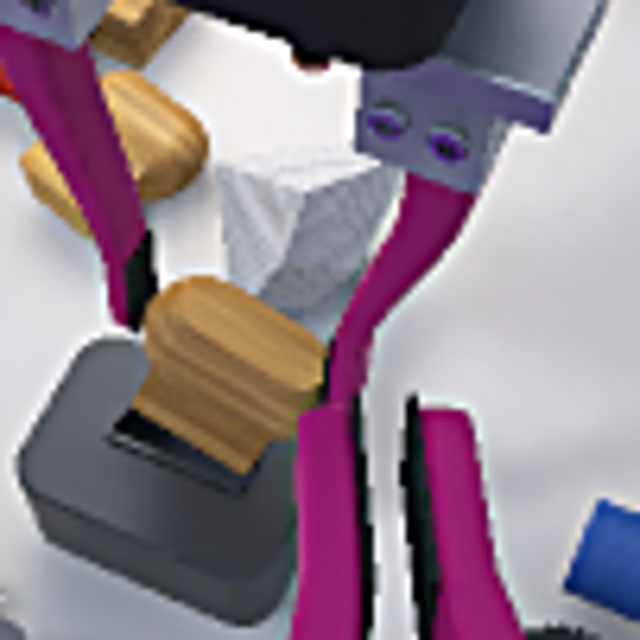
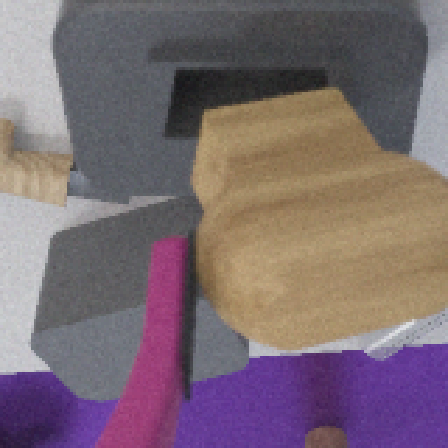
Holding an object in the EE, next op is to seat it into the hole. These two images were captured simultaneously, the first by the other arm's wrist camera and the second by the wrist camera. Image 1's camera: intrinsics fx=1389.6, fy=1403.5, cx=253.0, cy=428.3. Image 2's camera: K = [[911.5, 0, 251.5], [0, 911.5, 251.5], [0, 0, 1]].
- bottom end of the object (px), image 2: x=269, y=130
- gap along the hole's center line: 6 mm
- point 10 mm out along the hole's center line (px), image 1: x=185, y=404
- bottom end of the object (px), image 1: x=199, y=418
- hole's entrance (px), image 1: x=188, y=428
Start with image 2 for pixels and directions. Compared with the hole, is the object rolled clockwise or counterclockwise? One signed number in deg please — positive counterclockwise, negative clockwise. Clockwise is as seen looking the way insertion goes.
-1
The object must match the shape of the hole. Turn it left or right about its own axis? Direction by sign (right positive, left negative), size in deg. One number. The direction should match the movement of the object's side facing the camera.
-1
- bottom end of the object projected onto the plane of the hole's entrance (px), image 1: x=201, y=432
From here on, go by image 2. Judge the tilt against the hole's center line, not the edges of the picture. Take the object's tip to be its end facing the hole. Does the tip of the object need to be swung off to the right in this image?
Yes.
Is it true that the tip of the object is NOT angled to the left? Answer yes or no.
no
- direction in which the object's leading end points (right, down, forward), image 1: [-0.29, 0.38, 0.88]
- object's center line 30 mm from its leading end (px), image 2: x=345, y=261
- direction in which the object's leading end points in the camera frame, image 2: [-0.31, -0.65, 0.69]
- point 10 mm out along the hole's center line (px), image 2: x=250, y=148
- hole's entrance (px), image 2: x=250, y=105
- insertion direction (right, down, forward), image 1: [0.03, 0.45, 0.89]
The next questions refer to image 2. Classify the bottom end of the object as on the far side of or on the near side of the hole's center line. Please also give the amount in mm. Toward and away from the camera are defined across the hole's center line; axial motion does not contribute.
0 mm
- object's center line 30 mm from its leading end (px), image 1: x=244, y=351
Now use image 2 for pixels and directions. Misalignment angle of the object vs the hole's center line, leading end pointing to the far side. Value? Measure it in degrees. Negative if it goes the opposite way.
5
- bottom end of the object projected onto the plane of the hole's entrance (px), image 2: x=268, y=104
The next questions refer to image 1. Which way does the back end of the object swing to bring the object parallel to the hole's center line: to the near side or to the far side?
far side
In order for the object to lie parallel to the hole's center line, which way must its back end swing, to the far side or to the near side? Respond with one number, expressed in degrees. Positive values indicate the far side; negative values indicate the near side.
6
